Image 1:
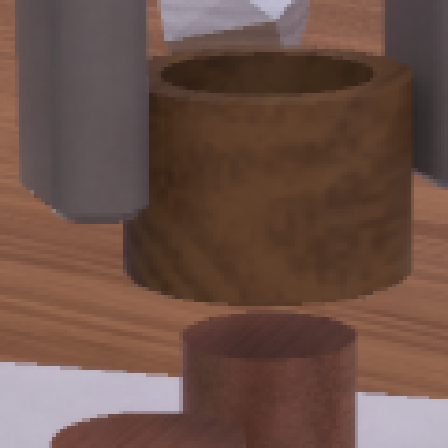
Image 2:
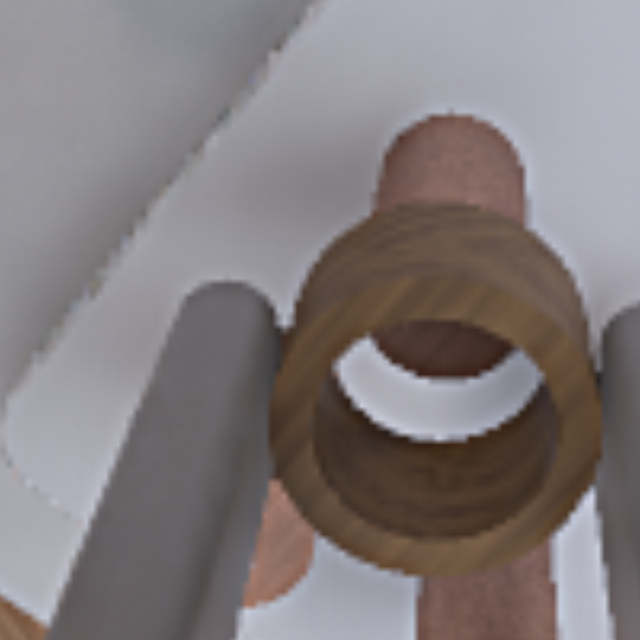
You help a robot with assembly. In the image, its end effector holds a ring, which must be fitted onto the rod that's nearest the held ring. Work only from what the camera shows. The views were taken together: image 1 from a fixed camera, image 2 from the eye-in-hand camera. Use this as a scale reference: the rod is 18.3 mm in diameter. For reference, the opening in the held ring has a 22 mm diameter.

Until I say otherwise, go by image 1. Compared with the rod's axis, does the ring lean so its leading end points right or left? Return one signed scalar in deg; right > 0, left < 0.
0

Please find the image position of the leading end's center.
(268, 268)

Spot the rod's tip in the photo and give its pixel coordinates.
(268, 335)

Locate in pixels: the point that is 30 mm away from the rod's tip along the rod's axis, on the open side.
(266, 50)

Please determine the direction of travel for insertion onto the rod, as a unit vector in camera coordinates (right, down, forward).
[0.00, 0.97, 0.25]

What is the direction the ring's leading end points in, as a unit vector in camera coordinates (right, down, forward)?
[0.00, 0.97, 0.25]

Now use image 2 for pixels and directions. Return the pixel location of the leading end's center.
(439, 341)

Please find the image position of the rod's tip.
(446, 301)

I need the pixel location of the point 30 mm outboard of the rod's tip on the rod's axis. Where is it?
(440, 431)

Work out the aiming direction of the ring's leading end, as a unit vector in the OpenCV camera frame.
[0.01, -0.46, 0.89]

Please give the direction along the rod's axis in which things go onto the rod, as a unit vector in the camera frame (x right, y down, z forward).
[0.02, -0.46, 0.89]

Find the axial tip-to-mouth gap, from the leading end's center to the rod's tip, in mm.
8 mm

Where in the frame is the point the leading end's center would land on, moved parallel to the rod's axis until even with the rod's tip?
(441, 312)

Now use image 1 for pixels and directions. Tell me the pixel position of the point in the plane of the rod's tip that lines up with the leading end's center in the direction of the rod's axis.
(268, 339)
